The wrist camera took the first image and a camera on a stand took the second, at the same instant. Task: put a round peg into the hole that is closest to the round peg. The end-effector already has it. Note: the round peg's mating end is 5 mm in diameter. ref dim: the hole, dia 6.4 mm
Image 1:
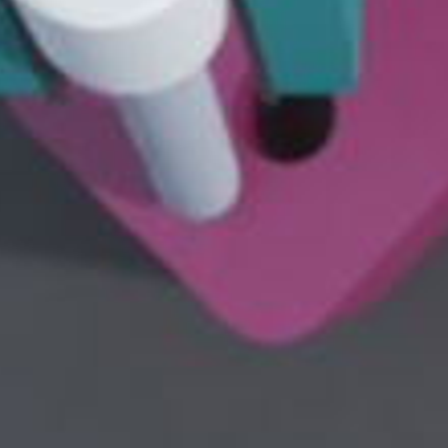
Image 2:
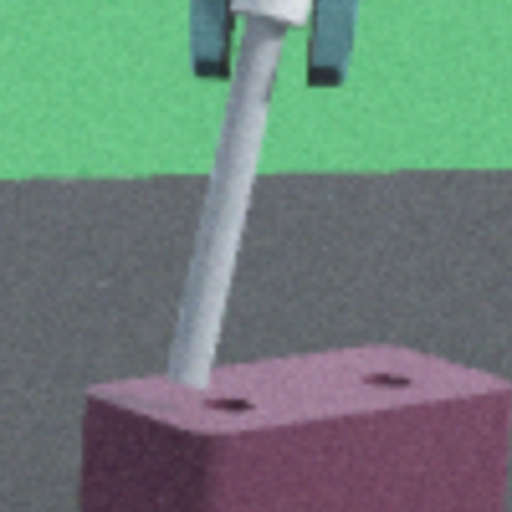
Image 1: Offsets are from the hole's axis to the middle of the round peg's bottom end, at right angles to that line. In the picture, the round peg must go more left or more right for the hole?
More right
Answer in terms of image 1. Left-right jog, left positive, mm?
-5 mm
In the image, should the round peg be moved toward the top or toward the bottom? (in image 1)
Top
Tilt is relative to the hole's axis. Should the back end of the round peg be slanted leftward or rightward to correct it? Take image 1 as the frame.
It should be slanted leftward.
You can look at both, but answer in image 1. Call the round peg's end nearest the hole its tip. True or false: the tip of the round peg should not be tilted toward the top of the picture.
False
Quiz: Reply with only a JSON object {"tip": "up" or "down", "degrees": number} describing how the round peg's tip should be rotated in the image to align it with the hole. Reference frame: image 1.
{"tip": "up", "degrees": 12}
